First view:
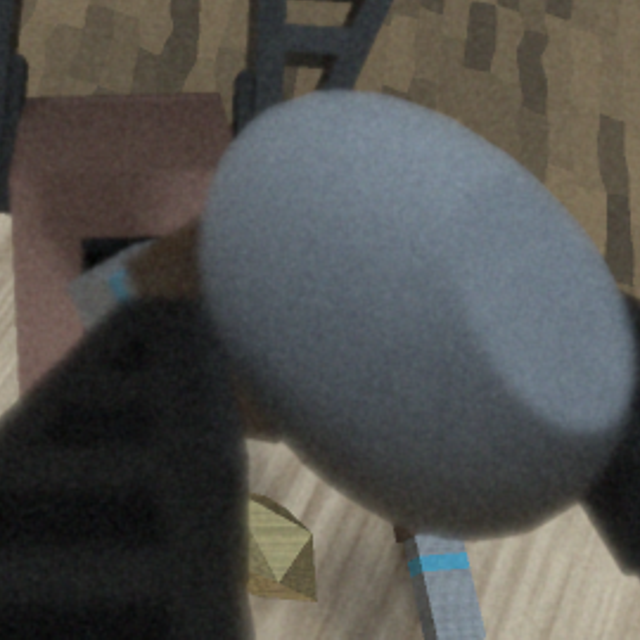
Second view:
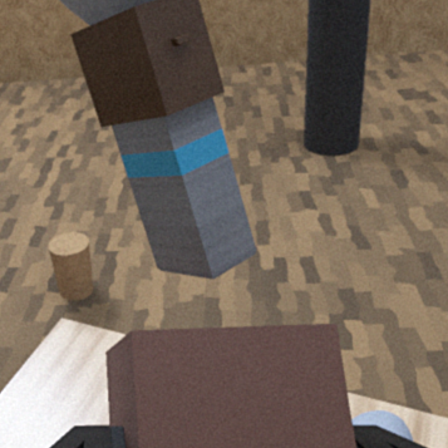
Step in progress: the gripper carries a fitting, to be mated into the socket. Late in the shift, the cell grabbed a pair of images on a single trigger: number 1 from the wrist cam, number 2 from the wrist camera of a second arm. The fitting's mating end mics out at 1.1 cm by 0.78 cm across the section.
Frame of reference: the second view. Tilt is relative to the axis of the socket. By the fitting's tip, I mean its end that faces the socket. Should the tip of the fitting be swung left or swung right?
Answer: It should be swung left.
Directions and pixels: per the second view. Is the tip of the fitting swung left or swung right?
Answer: It's swung right.
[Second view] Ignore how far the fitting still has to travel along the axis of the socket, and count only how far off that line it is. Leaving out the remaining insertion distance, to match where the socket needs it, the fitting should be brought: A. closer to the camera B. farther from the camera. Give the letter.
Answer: B
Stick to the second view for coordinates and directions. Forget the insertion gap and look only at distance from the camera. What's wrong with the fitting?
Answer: Too close to the camera.
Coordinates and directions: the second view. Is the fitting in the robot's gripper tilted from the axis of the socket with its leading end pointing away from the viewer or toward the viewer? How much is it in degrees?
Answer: 32 degrees away
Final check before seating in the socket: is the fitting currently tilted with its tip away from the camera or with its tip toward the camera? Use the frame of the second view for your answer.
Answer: It is tilted with its tip 32° away from the camera.
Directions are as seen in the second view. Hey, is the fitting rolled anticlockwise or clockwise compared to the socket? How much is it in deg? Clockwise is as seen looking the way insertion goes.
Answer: 23 degrees anticlockwise
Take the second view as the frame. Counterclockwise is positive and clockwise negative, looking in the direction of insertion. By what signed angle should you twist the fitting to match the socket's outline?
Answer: -23°
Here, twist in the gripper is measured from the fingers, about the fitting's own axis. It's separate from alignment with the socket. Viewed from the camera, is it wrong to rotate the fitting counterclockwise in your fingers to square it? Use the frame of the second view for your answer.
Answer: Yes
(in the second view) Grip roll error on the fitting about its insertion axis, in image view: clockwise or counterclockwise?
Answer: counterclockwise
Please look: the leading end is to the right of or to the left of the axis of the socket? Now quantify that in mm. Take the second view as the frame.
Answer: 1 mm right
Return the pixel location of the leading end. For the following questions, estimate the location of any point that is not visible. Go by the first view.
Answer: (125, 319)
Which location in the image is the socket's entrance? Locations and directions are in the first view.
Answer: (129, 294)
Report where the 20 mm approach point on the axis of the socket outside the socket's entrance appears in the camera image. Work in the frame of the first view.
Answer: (134, 405)
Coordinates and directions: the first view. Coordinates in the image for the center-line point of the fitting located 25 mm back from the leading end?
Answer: (232, 314)
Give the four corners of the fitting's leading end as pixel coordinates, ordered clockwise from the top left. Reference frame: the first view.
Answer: (66, 287), (132, 248), (184, 350), (118, 392)
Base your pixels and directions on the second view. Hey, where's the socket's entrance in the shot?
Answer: (205, 339)
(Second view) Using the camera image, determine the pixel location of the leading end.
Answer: (206, 262)
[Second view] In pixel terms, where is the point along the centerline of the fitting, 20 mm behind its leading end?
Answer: (161, 116)
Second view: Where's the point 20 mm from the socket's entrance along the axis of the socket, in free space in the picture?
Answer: (190, 194)
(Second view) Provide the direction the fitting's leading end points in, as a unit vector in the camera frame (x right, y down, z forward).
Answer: [0.32, 0.92, 0.21]
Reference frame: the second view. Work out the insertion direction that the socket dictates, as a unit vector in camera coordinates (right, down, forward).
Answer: [0.04, 0.96, -0.29]
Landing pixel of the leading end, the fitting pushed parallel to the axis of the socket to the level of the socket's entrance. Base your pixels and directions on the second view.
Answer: (213, 337)
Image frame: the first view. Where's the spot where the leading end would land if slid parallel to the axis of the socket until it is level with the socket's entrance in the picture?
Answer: (123, 272)
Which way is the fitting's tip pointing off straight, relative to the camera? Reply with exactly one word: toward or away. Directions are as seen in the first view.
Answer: away
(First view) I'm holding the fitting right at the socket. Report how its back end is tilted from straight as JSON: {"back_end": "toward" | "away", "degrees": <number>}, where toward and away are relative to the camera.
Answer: {"back_end": "toward", "degrees": 28}
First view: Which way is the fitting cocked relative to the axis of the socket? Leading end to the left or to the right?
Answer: Left
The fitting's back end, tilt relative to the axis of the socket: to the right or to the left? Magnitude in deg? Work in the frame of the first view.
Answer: 19 degrees right
